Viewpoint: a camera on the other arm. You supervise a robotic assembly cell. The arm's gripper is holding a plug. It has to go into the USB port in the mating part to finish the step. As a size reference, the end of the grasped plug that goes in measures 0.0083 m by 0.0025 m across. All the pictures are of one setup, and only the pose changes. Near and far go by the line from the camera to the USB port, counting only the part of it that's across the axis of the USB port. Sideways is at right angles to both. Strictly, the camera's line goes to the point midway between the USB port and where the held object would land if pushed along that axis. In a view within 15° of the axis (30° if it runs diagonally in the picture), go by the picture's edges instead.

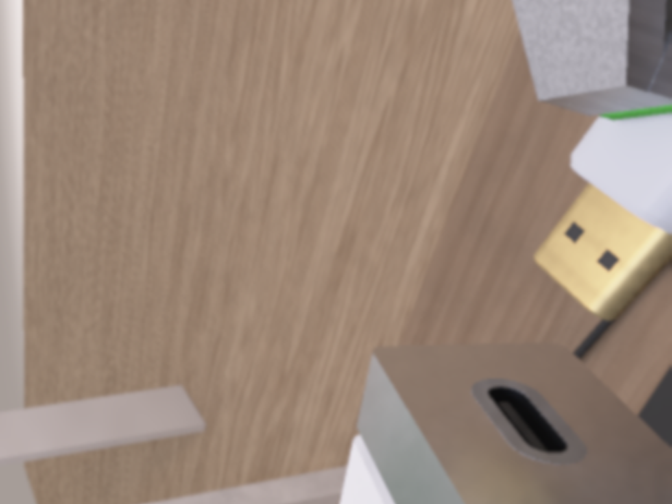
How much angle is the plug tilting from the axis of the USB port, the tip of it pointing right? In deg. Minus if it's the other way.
-18.5
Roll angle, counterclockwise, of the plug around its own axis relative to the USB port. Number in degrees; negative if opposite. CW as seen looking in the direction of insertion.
+11.6
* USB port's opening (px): [525, 418]
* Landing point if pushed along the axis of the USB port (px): [534, 388]

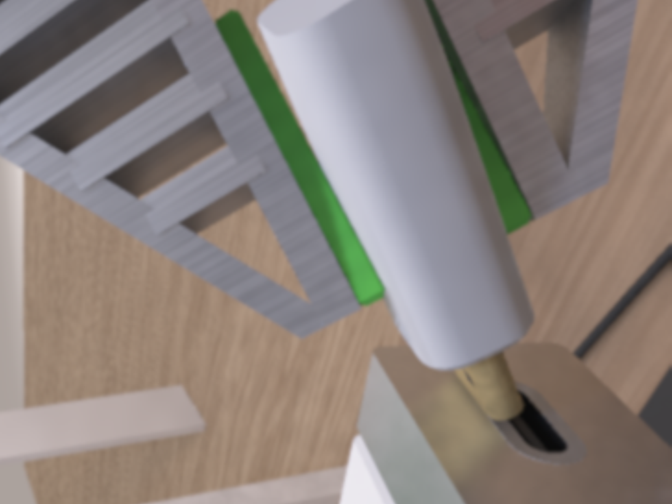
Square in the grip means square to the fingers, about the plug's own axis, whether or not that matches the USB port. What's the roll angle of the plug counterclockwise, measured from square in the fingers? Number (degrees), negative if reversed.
0.0
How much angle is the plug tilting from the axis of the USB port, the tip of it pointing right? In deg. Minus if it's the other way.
+25.9
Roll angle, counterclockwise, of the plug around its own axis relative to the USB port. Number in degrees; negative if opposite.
0.0
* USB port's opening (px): [525, 418]
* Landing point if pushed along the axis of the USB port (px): [486, 396]

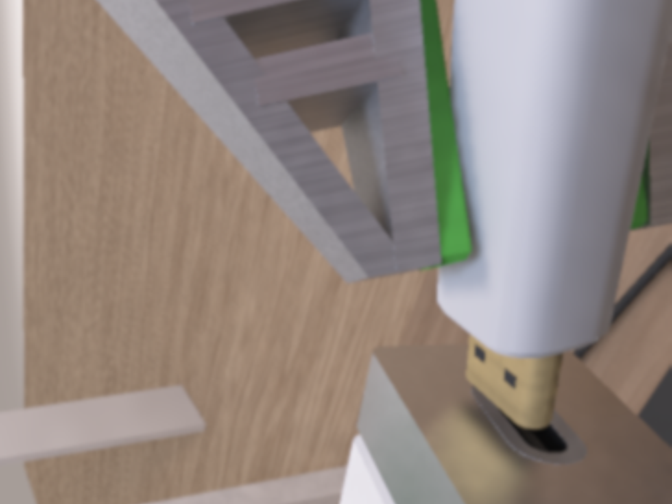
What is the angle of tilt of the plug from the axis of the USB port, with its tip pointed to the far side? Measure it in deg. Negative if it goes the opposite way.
+6.2
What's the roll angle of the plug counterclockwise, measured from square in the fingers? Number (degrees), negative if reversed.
+9.0
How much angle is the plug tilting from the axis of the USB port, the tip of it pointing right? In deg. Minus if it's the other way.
+8.4
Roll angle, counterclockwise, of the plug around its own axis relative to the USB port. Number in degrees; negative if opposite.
+9.0
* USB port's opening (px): [525, 418]
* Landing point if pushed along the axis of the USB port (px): [500, 415]

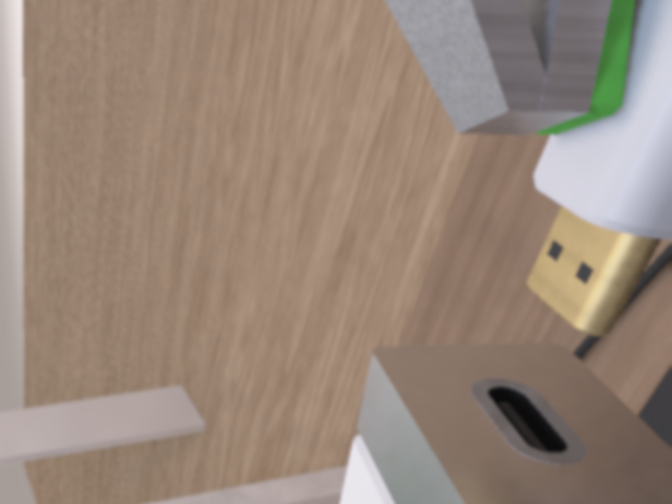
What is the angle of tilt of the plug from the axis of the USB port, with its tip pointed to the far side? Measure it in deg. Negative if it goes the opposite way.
-4.6
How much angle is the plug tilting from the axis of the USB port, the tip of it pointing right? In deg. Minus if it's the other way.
-5.7
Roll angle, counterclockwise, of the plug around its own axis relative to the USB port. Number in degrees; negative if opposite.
0.0
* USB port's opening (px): [525, 418]
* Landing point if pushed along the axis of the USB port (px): [525, 417]

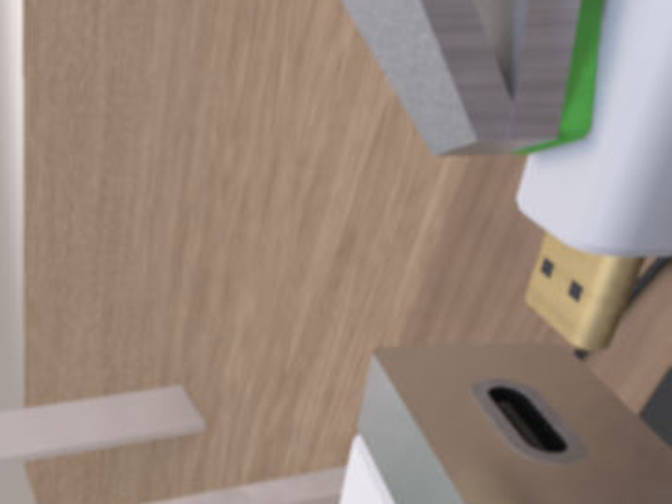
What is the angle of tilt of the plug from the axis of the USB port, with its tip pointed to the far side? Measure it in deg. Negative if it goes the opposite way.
-0.4
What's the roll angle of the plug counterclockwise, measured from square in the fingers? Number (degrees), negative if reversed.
0.0
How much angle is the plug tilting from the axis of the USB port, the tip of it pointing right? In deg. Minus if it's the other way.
+0.2
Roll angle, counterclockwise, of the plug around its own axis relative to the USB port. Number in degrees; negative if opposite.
0.0
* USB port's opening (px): [525, 418]
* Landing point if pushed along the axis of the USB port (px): [528, 419]

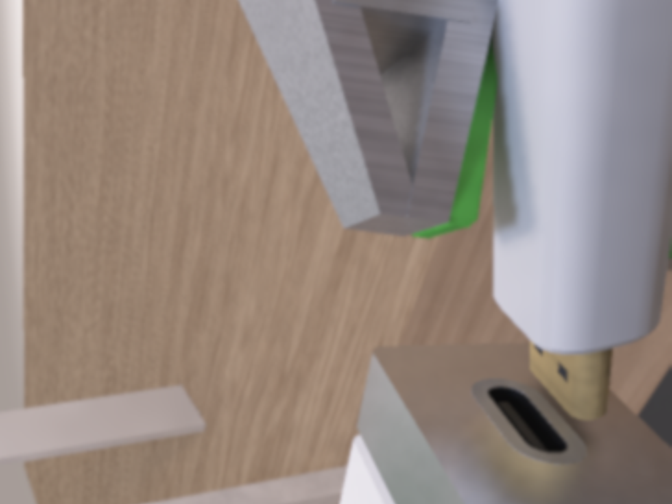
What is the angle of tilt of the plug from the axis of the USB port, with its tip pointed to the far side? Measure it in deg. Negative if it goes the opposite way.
+10.0
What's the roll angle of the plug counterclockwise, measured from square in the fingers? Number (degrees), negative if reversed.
+0.3
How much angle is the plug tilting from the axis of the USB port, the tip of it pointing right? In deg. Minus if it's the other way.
+12.5
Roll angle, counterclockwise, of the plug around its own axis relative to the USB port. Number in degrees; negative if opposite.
0.0
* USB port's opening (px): [525, 418]
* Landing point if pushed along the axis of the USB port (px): [561, 400]

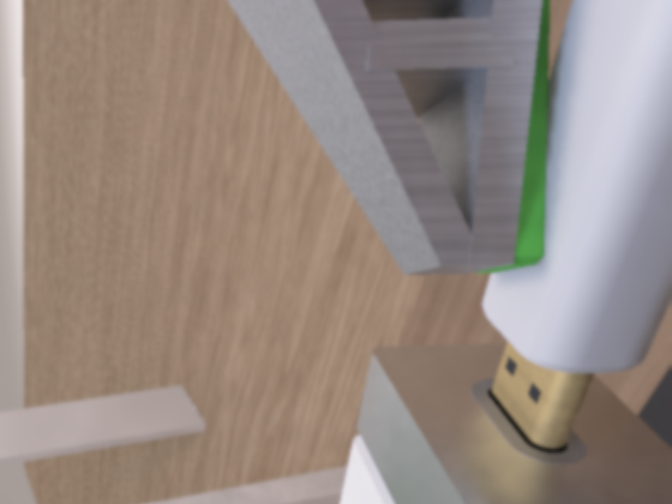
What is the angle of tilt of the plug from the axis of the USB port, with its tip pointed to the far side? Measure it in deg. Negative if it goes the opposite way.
0.0
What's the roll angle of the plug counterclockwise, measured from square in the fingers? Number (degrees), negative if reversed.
0.0
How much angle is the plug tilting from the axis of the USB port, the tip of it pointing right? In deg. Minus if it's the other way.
0.0
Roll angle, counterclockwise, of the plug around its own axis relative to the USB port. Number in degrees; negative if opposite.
0.0
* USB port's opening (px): [525, 418]
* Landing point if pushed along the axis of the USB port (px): [525, 418]

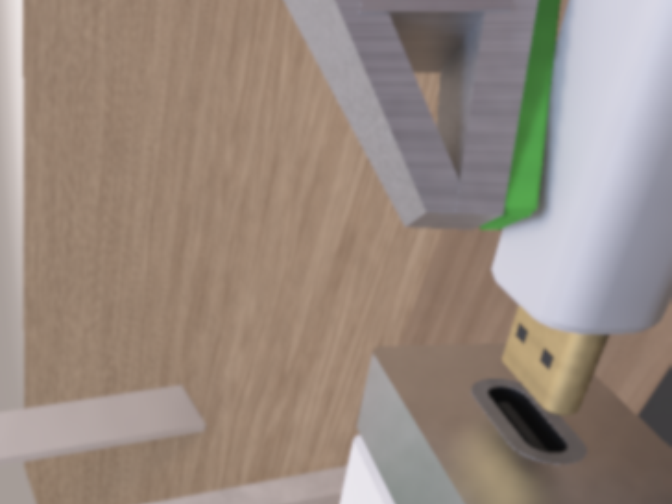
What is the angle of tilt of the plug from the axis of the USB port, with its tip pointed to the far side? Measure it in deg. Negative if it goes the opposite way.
0.0
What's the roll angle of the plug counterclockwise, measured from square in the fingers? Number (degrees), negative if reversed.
+10.7
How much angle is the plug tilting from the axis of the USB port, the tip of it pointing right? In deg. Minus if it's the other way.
+0.4
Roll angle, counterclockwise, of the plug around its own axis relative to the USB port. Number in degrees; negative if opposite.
0.0
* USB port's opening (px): [525, 418]
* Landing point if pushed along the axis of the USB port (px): [525, 418]
